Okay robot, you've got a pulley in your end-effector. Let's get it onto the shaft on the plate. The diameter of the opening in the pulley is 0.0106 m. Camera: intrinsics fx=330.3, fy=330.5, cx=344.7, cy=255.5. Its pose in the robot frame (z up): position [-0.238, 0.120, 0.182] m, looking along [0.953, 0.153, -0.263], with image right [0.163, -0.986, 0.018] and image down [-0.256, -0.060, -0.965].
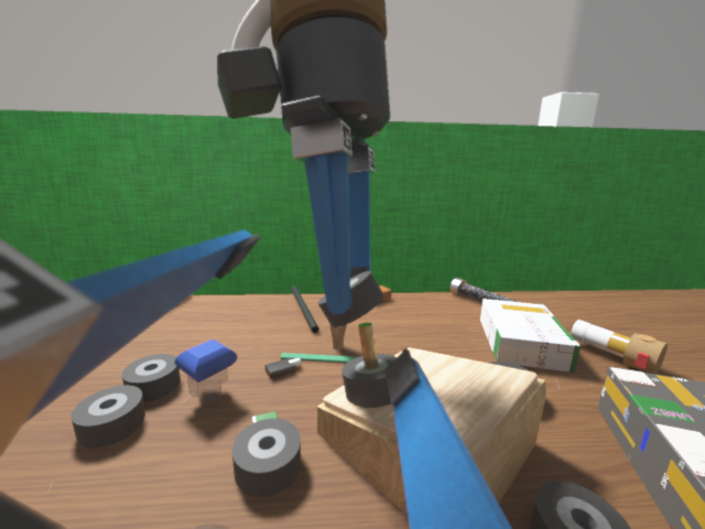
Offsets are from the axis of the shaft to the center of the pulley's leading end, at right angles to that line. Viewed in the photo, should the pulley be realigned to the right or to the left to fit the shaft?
Right

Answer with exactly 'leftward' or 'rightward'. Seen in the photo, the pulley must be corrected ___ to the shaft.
rightward

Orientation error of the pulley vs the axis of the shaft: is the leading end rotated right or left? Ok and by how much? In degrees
right, 22°

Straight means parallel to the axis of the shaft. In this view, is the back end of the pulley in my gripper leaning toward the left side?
Yes

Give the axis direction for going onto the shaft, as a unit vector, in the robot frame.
[-0.15, -0.20, -0.97]

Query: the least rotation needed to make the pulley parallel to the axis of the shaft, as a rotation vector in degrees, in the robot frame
[21, 3, -4]

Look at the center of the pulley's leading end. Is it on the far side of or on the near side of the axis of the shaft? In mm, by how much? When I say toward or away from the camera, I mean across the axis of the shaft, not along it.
Can't tell exactly from this view: somewhere between 4.0 mm to the near side and 7.0 mm to the far side. A closer look or another angle would help.

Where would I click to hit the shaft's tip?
(365, 324)

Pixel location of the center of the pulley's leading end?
(358, 310)

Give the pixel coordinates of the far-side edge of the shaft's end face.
(364, 322)

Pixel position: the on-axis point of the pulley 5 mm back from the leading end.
(354, 304)

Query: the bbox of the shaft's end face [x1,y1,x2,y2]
[358, 322, 372, 327]

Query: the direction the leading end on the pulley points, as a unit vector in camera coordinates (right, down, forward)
[0.51, 0.86, 0.07]

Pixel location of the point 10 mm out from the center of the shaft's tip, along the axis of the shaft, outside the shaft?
(362, 310)

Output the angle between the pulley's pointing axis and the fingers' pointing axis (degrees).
26°

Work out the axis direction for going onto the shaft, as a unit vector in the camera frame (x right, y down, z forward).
[0.15, 0.98, 0.08]

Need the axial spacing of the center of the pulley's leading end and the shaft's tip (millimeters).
10.3 mm

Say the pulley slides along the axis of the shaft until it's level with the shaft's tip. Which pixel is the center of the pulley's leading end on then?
(360, 325)

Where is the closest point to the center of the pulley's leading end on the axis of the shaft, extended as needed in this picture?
(362, 309)

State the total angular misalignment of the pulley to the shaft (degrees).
22°
